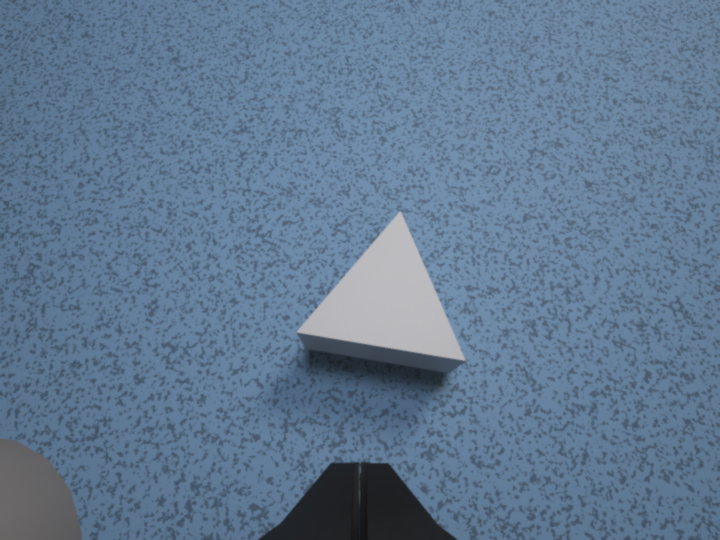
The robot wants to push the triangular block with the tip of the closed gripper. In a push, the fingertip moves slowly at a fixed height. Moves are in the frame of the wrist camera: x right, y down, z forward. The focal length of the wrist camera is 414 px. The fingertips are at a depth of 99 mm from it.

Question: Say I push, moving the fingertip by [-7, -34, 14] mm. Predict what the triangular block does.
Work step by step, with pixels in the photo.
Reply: The push goes from [359, 474] to [333, 326].
In the photo, it goes mostly up.
The center of mass is at [385, 308].
The push's line passes left of the center of mass.
Pushing up, left of the center of mass, turns it clockwise.
Answer: It slides, and turns clockwise by about 20° (seen from above).
